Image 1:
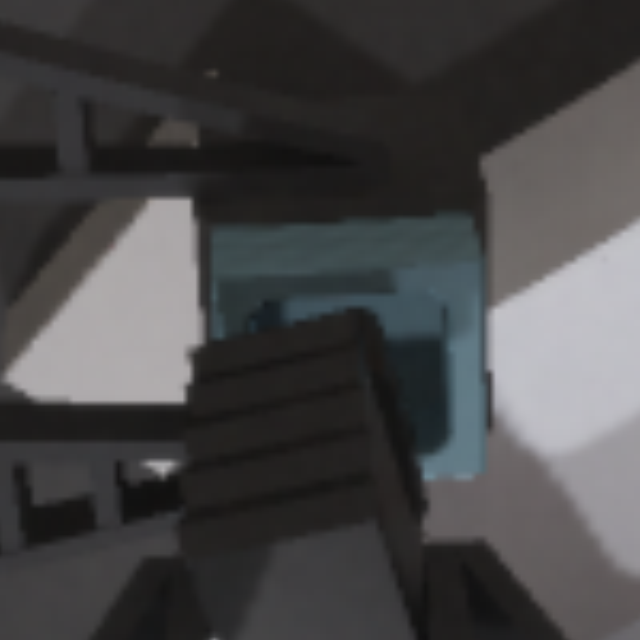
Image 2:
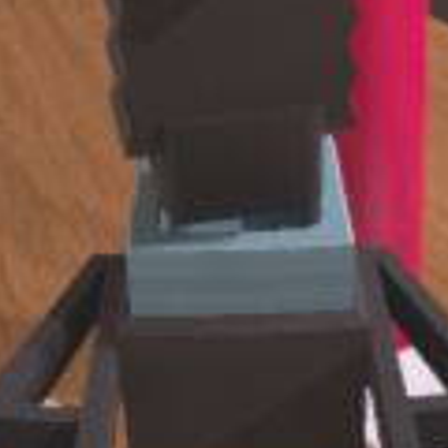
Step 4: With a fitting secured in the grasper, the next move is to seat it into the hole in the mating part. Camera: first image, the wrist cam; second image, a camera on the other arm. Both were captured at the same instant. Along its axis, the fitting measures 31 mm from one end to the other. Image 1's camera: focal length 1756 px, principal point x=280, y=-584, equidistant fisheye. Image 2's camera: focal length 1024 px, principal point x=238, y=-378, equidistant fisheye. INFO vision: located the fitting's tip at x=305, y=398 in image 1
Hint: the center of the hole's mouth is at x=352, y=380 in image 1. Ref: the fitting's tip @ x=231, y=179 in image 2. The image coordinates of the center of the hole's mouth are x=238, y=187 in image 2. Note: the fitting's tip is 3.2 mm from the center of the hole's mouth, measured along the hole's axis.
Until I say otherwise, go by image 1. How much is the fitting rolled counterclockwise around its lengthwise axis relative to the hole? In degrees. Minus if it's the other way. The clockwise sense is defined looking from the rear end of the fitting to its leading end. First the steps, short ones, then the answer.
Across its leading end, its midline runs from x=217, y=418 to x=393, y=376
Matched to the hole, that would run from x=213, y=402 to x=396, y=392
So it's rolled about 12° counterclockwise
Answer: 12

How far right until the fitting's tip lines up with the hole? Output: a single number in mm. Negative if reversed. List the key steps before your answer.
Leading end at x=305, y=398, hole at x=352, y=380
Gap along the axis ≈ 3.2 mm
Pushed straight in, it lands at x=303, y=376
Its miss has a component of 48.1 px left
Scale that way ≈ 13.82 px/mm
Offset = 48.1 / 13.82 = 3.5 mm
Answer: 3.5

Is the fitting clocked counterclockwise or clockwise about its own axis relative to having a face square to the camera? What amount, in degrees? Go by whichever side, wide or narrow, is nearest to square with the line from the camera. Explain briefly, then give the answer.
Across its leading end, its midline runs from x=217, y=418 to x=393, y=376
Square to the camera, that would run from x=213, y=403 to x=396, y=391
So it's rolled about 12° counterclockwise
Answer: Counterclockwise, 12 degrees
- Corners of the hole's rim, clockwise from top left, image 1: x=248, y=302, x=448, y=290, x=452, y=452, x=259, y=464
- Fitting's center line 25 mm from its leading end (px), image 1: x=318, y=600
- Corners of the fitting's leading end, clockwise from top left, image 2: x=148, y=153, x=282, y=136, x=323, y=205, x=171, y=227
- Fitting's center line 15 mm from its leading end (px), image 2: x=226, y=30
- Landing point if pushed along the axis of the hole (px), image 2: x=232, y=208
